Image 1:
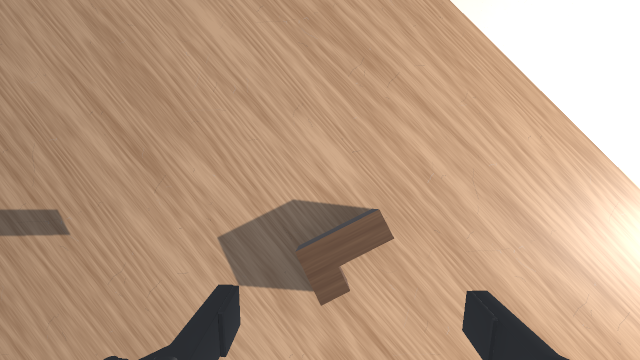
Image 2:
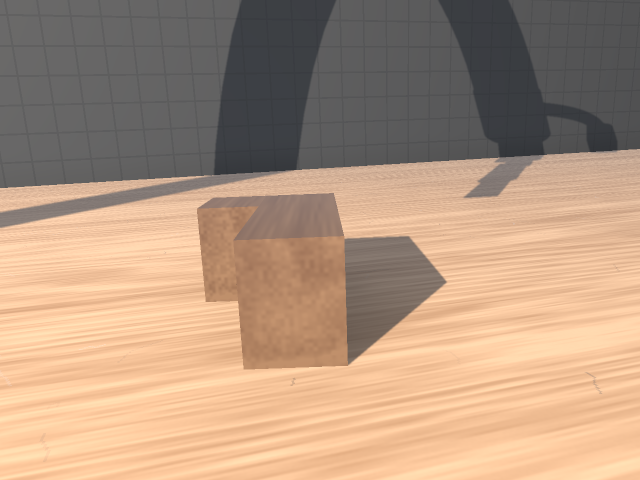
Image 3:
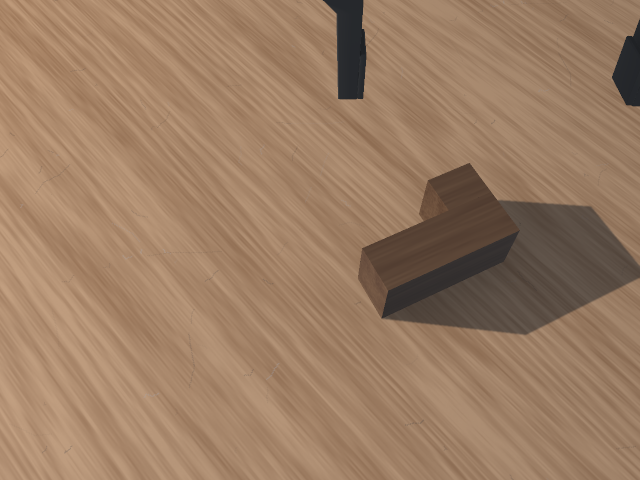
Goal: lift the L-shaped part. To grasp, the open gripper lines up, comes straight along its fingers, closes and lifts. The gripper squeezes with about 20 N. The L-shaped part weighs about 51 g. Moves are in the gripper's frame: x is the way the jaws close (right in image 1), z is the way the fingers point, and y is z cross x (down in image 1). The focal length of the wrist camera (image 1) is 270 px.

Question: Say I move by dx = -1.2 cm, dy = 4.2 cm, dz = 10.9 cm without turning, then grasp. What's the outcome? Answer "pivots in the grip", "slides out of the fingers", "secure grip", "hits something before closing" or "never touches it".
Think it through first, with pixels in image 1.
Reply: Open fingertips: [266, 269] and [381, 271]
Their height above the table: 1.2 cm
Way in: clear.
The fingers overlap it by 2.5 cm from their tips.
Width at the pads: 3.8 cm
Once gripped, the pads press on it head-on.
Weight: about 51 g
Center of mass: [340, 250]
The pads can hold that.
Answer: secure grip
